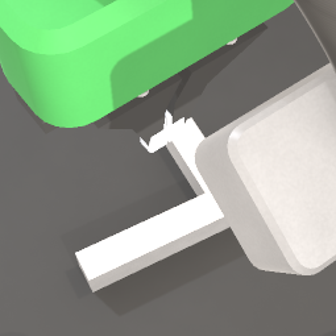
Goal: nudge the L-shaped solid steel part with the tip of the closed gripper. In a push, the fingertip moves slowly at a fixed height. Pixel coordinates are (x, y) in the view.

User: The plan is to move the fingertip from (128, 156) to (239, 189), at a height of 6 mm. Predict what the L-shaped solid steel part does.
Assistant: It slides, and turns clockwise by about 45° (seen from above).

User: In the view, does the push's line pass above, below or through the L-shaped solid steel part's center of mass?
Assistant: Above it

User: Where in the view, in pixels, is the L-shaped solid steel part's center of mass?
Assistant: (176, 209)

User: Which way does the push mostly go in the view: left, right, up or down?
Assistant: right
